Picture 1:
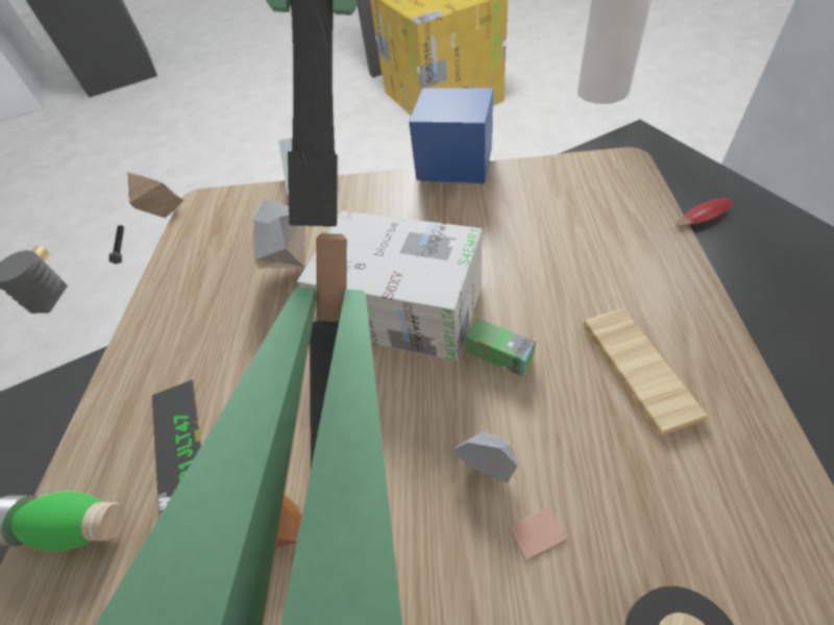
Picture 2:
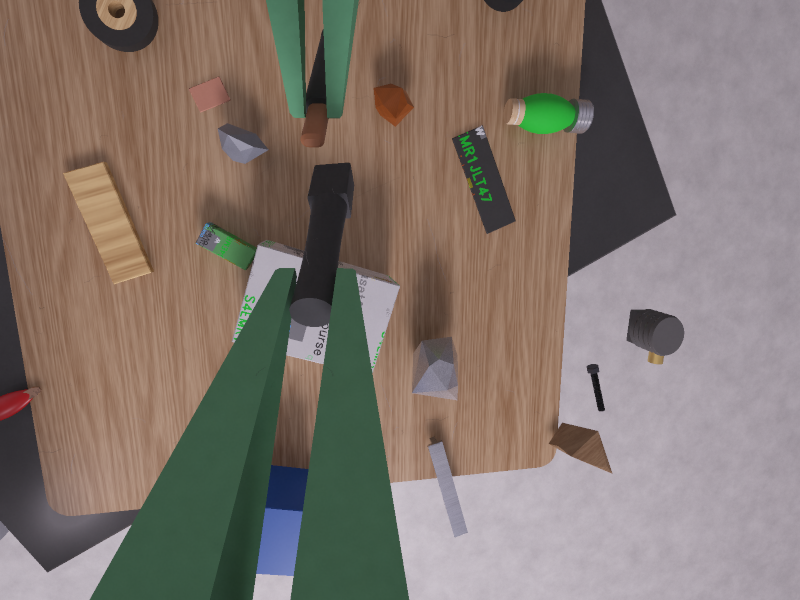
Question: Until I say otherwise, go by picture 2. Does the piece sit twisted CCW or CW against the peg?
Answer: It sits twisted 6° CCW.
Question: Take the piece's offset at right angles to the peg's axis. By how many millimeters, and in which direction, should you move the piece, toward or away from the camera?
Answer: 12.0 mm toward the camera
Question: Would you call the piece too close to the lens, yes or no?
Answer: No
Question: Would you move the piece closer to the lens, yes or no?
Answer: Yes
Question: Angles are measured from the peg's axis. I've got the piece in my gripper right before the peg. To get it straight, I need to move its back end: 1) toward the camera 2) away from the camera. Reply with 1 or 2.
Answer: 2
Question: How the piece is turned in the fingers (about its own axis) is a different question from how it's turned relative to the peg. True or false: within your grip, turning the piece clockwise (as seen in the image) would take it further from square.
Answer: False
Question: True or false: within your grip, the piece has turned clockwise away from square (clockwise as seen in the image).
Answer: False
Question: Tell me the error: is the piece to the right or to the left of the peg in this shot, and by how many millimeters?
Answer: To the right, 11.3 millimeters
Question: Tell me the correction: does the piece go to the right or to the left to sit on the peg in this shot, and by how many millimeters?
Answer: To the left, 11.3 millimeters
